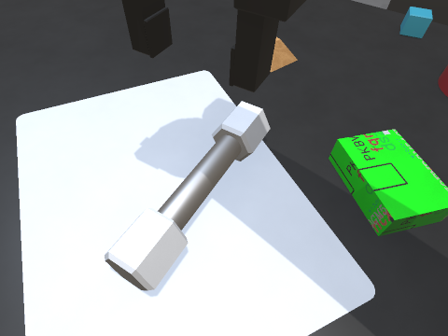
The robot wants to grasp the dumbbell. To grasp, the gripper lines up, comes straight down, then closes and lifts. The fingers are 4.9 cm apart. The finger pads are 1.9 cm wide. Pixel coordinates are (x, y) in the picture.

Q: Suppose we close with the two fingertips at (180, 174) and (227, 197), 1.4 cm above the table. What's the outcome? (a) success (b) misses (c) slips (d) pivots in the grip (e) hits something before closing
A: a
